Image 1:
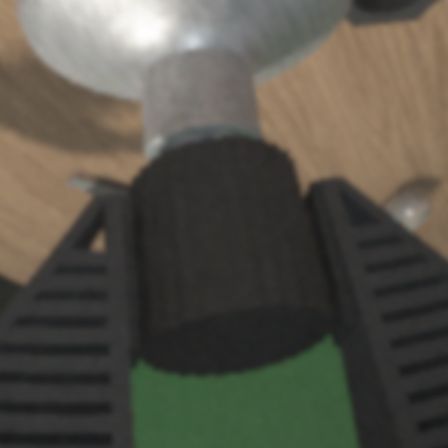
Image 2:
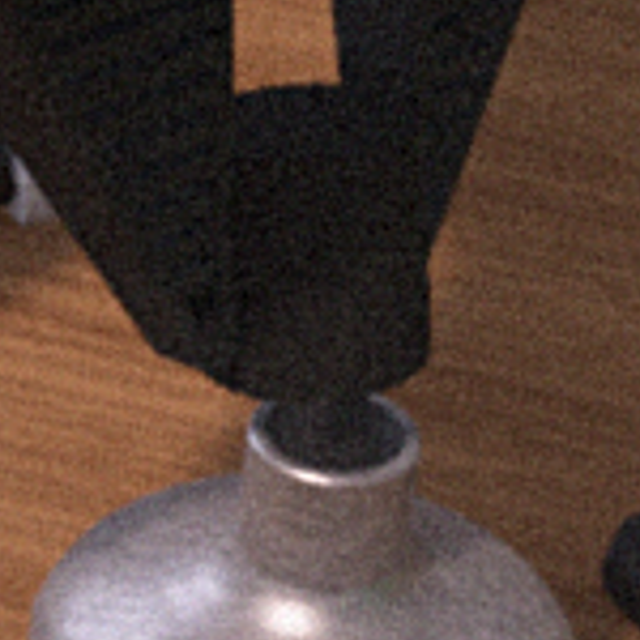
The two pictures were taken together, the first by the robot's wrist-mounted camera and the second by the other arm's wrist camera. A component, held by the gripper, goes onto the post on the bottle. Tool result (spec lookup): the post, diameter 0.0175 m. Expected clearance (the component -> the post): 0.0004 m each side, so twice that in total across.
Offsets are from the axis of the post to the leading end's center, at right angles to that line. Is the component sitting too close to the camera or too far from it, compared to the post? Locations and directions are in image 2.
Too far
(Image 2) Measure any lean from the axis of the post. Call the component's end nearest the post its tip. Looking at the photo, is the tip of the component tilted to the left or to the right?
To the right.
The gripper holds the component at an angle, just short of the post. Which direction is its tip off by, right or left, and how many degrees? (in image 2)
Right, 9 degrees
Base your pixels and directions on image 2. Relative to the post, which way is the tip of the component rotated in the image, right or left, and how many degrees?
Right, 9 degrees
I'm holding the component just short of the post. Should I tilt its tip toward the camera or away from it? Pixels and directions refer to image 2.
Away from the camera.
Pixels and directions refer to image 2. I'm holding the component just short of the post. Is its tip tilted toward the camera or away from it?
Toward the camera.
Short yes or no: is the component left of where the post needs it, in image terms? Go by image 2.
Yes
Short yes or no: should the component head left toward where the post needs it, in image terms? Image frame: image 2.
No
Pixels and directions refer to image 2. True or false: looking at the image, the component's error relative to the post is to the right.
False
